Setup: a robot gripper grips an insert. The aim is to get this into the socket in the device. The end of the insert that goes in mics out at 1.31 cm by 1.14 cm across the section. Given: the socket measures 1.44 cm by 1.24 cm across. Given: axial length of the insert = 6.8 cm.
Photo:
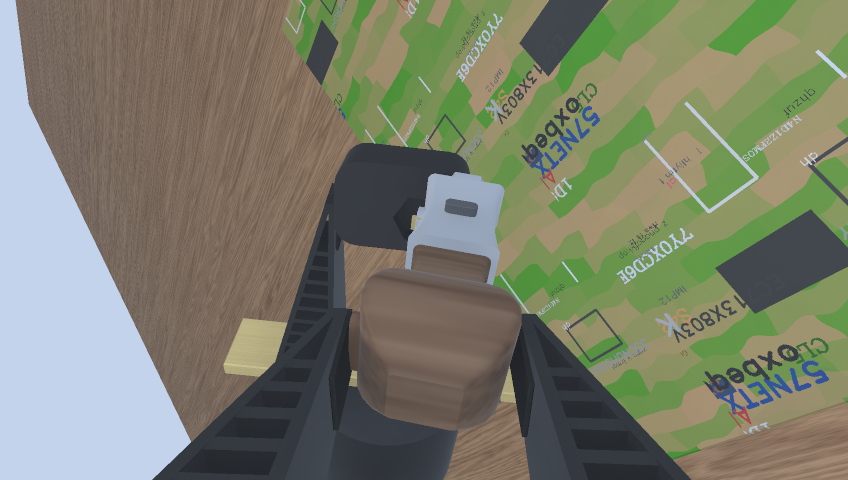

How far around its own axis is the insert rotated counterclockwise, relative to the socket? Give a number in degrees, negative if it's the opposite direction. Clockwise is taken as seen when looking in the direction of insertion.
-1
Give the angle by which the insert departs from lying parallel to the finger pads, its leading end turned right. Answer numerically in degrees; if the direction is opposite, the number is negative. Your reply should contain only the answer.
7
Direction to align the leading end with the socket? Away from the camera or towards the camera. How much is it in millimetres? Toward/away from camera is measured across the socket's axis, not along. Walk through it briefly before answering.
Leading end at [465, 191], socket at [419, 220]
Gap along the axis ≈ 2.5 mm
Pushed straight in, it lands at [465, 187]
Its miss has a component of 32.7 px towards the camera
Scale that way ≈ 3.48 px/mm
Offset = 32.7 / 3.48 = 9.4 mm
Final answer: Away, 9.4 mm
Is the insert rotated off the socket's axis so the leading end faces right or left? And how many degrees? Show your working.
Leading end at [465, 191]
50 mm back along its center line: [438, 324]
If it were straight, that would be at [476, 300]
The difference has a component of 37.4 px left
At about 5.73 px/mm, that's 37.4 / 5.73 = 6.5 mm
Its rear end leans asin(6.5 / 50) = 7° that way, so its leading end points right
Final answer: Right, 7°
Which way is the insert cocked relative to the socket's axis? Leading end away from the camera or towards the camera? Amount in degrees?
Towards, 7°
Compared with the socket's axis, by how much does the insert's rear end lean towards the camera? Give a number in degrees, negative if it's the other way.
-7
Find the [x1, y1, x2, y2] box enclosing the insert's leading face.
[444, 172, 486, 209]
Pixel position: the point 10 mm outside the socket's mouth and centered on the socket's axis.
[417, 237]
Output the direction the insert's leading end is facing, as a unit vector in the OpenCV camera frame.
[0.16, -0.55, 0.82]
